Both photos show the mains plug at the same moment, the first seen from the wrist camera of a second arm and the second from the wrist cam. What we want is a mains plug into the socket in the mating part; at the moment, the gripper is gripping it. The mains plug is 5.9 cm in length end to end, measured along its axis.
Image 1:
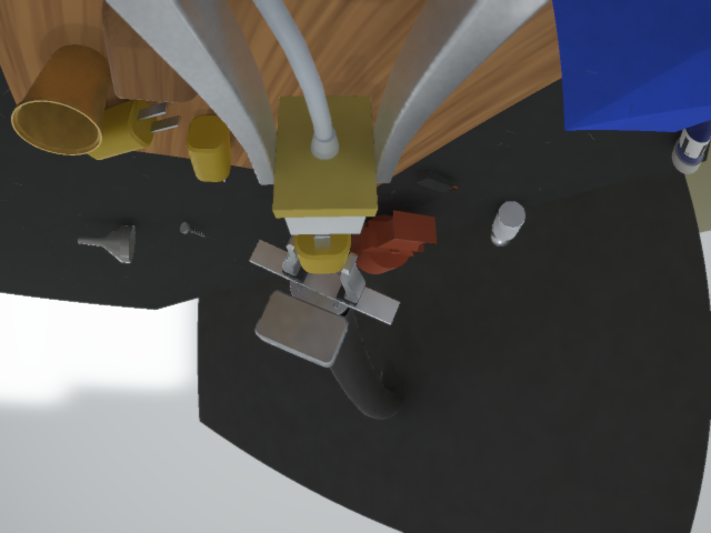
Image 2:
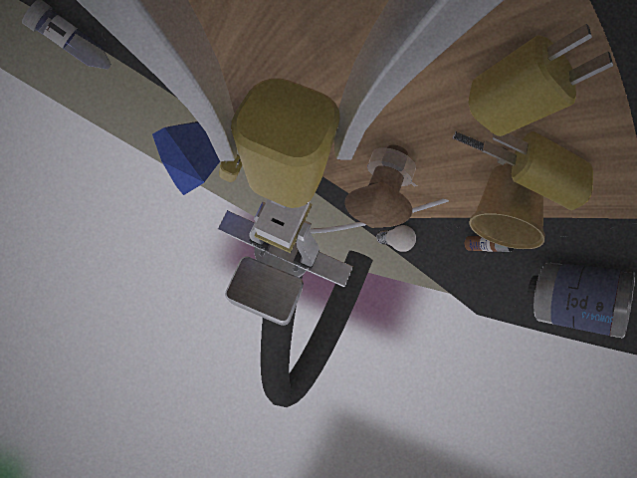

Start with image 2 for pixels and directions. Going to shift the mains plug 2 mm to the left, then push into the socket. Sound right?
Yes. It's already straight, so go ahead.

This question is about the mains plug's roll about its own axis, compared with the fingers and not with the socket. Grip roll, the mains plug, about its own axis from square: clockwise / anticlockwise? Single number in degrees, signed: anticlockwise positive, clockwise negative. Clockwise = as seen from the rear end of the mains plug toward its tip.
-26
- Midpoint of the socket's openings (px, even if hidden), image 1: x=325, y=189
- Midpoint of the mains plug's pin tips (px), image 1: x=322, y=219
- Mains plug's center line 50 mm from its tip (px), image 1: x=323, y=249
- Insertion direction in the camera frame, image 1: [0.08, -0.18, -0.98]
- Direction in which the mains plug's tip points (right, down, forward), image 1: [0.08, -0.18, -0.98]
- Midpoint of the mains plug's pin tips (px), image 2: x=285, y=190
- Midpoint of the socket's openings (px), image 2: x=282, y=210
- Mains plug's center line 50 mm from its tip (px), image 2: x=285, y=132
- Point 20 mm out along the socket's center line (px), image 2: x=282, y=199
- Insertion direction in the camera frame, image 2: [-0.10, 0.17, 0.98]
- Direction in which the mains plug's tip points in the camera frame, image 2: [-0.10, 0.17, 0.98]
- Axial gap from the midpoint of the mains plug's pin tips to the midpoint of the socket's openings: 32 mm
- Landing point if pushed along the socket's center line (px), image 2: x=285, y=210
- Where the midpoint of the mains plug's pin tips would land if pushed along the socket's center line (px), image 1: x=320, y=186
